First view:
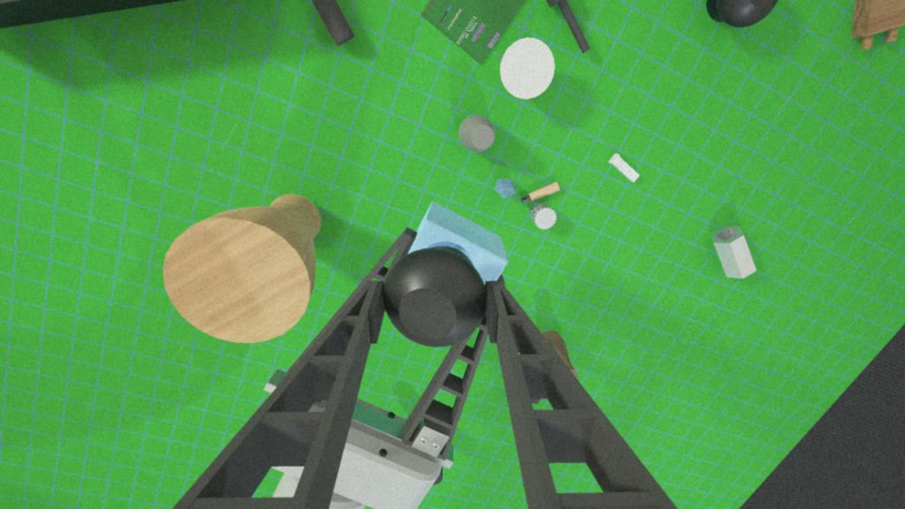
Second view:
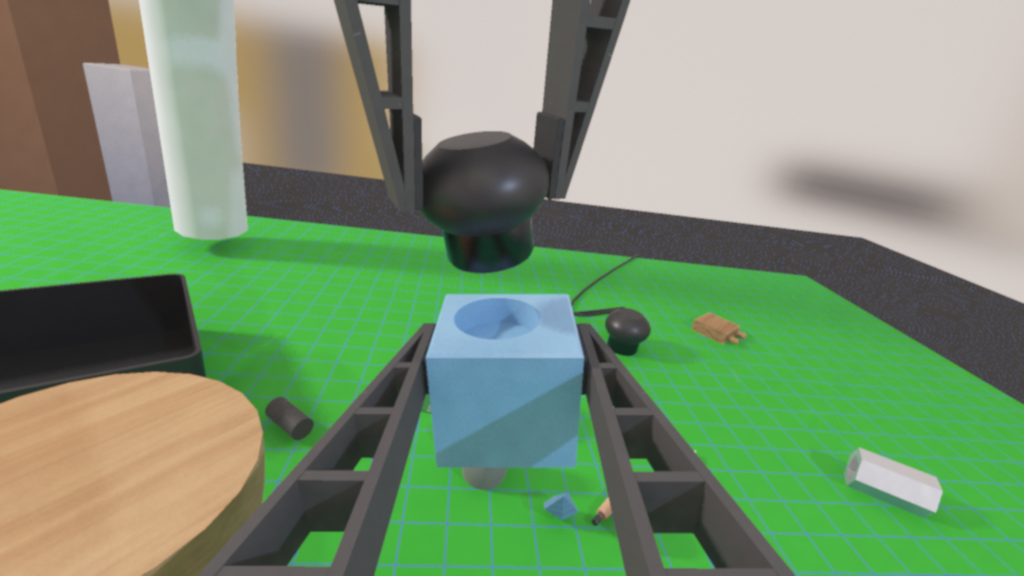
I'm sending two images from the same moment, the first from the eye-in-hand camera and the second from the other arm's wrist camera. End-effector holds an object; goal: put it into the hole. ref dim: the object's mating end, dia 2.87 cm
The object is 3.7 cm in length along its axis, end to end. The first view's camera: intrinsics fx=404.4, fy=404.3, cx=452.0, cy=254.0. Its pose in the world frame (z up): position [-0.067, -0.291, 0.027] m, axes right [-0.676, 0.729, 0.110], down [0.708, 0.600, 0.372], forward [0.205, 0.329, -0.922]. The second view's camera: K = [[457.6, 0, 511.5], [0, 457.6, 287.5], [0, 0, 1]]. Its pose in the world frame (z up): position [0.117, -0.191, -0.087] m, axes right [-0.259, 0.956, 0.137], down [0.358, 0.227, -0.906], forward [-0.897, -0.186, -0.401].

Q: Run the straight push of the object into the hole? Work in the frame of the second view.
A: No. Swing the object's back end 6° right and 5° away from the camera, pivoting on its leading end. Move the object 1.6 mm right and 5.4 mm towards the camera. Then guide it straight in.

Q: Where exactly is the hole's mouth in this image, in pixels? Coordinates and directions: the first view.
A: x=445, y=269

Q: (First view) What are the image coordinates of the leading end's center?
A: x=445, y=274

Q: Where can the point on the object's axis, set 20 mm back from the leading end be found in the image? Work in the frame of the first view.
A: x=436, y=294

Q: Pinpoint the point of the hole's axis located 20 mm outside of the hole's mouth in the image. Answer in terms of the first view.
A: x=443, y=285

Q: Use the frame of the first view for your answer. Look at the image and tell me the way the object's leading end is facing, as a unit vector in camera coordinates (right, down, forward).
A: [0.16, -0.35, 0.92]

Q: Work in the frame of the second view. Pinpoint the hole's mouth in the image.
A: x=497, y=316

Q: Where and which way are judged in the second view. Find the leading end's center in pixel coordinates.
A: x=491, y=253

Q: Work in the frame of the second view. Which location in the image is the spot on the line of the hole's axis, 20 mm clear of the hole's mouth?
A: x=496, y=261

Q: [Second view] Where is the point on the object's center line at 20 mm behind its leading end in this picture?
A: x=482, y=195

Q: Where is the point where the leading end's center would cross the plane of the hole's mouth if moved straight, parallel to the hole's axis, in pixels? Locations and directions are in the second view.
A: x=492, y=309

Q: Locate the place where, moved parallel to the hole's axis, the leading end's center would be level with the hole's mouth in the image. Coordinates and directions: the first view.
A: x=446, y=259
